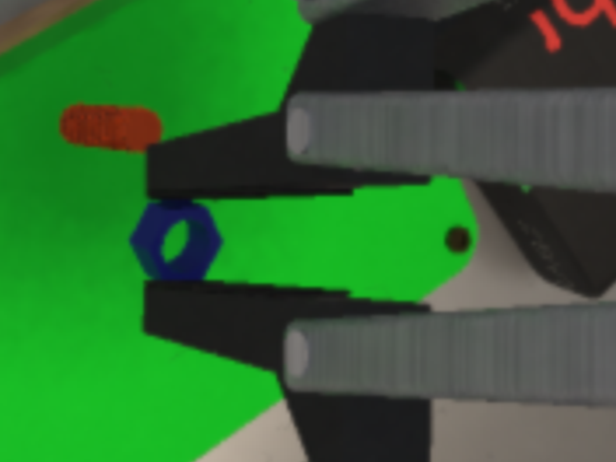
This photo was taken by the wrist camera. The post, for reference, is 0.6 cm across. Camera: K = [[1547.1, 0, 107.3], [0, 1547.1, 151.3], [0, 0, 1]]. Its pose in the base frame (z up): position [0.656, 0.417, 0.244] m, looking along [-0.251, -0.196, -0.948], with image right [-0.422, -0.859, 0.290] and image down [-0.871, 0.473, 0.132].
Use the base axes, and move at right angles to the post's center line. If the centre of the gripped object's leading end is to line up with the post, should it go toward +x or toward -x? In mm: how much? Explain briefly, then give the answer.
Move toward the bottom of the picture ≈ -12.9 mm, along [-0.79, 0.60, 0.10]
Move away from the viewer ≈ -2.4 mm, along [-0.61, -0.78, -0.13]
x: -12.9 × -0.79 + -2.4 × -0.61 = 11.7 mm
=> 11.7 mm +x

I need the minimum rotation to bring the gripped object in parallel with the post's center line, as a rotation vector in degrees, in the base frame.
[0, 10, 2]

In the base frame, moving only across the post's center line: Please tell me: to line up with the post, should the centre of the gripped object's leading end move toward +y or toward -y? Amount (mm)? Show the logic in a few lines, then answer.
Move toward the bottom of the picture ≈ -12.9 mm, along [-0.79, 0.60, 0.10]
Move away from the viewer ≈ -2.4 mm, along [-0.61, -0.78, -0.13]
y: -12.9 × 0.6 + -2.4 × -0.78 = -5.9 mm
=> 5.9 mm -y

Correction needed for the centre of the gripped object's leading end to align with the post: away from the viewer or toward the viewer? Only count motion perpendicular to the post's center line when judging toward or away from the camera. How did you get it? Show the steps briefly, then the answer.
Leading end at (165, 235), post at (143, 130)
Gap along the axis ≈ 5.9 mm
Pushed straight on, it lands at (144, 231)
Its miss has a component of 16.4 px away from the viewer
Scale that way ≈ 6.88 px/mm
Offset = 16.4 / 6.88 = 2.4 mm
=> toward

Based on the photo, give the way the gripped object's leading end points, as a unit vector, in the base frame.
[0.17, 0.16, -0.97]

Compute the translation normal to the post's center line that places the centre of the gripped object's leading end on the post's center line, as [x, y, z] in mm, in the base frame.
[11.7, -5.9, -1.0]

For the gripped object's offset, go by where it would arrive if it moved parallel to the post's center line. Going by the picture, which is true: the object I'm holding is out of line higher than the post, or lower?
lower

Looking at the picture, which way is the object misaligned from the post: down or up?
Down

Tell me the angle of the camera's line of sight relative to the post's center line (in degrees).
27

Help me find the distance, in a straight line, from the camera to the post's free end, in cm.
20.0 cm

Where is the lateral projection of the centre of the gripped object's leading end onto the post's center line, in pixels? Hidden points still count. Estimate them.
(164, 132)
